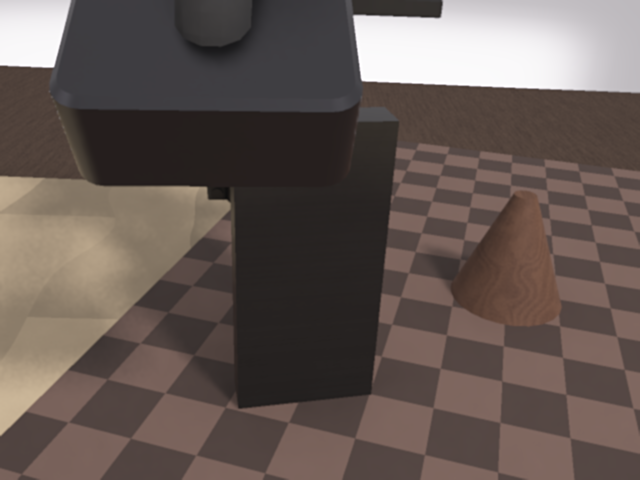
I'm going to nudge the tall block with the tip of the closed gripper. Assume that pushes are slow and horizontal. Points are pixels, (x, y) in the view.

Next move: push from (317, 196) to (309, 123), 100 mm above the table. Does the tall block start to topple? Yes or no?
Yes
